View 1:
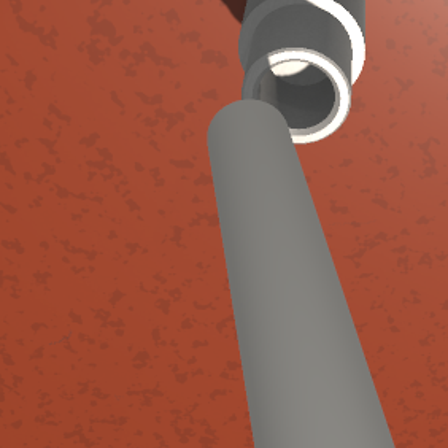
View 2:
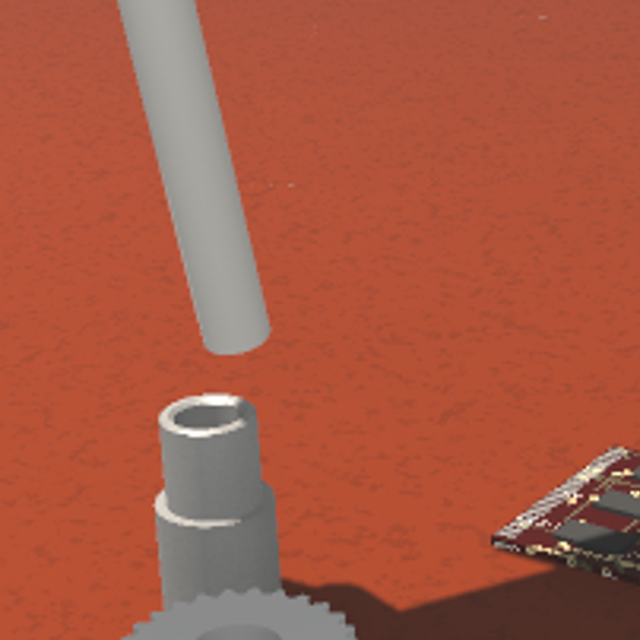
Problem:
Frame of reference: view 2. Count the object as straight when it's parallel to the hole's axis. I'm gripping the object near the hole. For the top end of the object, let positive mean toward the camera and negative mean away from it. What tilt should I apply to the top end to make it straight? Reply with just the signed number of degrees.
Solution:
-10

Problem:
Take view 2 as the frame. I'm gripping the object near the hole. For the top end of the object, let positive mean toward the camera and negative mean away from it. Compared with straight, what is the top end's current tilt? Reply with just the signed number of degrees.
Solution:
10

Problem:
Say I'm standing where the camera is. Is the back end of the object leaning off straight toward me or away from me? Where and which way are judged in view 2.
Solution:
Toward

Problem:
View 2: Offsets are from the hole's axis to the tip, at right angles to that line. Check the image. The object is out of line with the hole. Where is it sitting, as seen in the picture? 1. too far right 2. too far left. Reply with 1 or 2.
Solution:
1

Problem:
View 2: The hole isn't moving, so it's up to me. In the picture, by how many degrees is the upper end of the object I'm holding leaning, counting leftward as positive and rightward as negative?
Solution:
8°

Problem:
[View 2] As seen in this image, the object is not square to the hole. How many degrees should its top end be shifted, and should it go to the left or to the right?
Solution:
8 degrees, to the right

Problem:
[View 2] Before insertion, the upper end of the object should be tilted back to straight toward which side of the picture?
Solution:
Right

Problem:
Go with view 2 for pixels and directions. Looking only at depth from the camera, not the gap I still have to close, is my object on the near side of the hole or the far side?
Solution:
It's on the far side.
